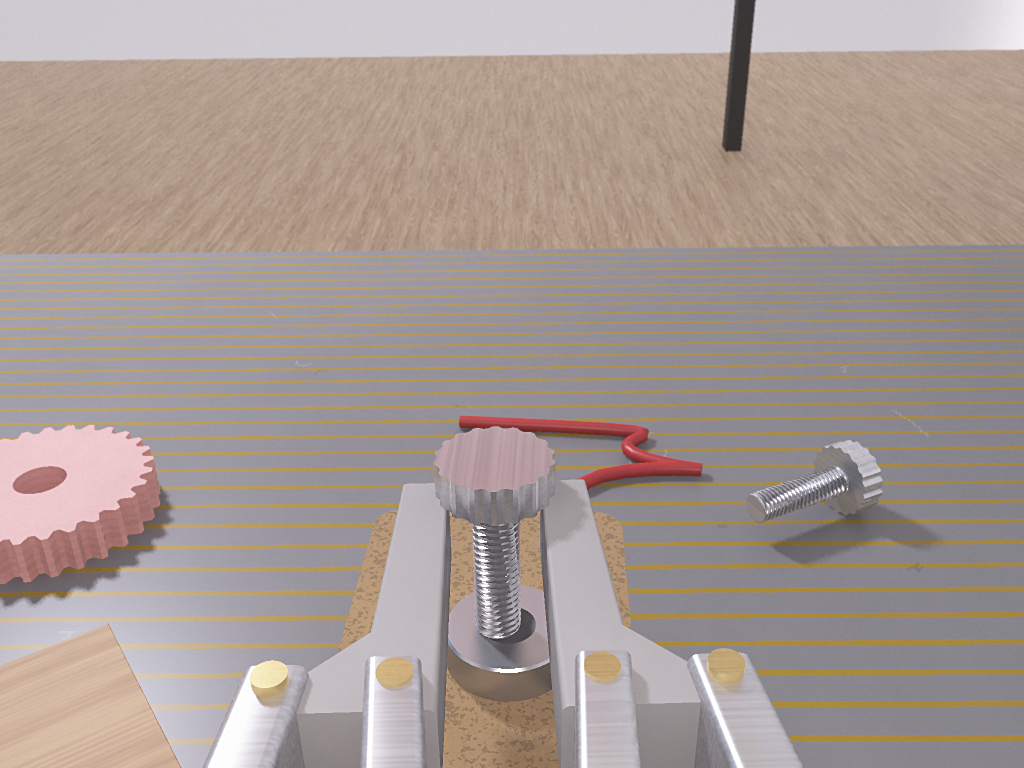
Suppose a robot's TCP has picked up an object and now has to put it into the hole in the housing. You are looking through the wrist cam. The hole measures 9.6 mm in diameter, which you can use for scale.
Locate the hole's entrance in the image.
(508, 624)

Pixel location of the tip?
(498, 624)

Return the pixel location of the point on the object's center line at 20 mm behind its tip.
(496, 530)

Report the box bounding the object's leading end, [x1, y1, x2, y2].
[476, 609, 520, 639]

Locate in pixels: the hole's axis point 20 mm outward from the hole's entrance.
(506, 530)

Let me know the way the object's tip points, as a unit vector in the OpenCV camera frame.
[0.01, 0.88, 0.47]

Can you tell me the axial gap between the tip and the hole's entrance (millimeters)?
0.1 mm

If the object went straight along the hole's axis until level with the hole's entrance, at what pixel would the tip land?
(498, 624)

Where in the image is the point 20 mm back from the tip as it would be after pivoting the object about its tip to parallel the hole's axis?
(496, 530)

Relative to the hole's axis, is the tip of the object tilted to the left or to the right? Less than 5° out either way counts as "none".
none
